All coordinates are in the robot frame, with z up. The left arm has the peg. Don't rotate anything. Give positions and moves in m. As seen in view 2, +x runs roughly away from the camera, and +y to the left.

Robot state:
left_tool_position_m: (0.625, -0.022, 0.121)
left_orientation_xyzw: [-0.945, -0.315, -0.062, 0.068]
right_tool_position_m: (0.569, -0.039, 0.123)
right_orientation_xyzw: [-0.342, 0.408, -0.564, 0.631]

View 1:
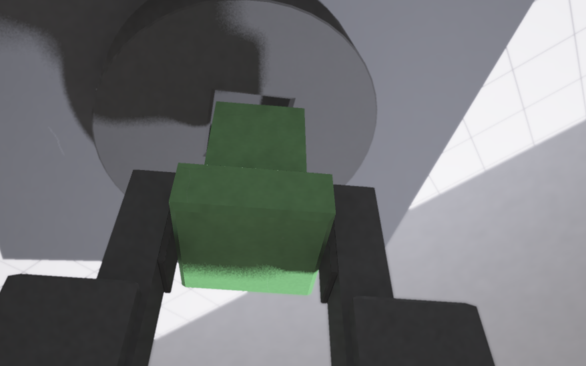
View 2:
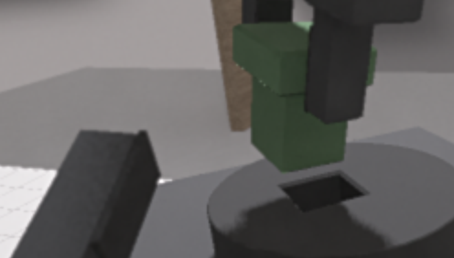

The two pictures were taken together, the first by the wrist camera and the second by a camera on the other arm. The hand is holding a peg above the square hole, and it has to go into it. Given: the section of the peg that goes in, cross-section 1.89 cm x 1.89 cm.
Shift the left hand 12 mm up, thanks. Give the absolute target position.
(0.625, -0.022, 0.133)
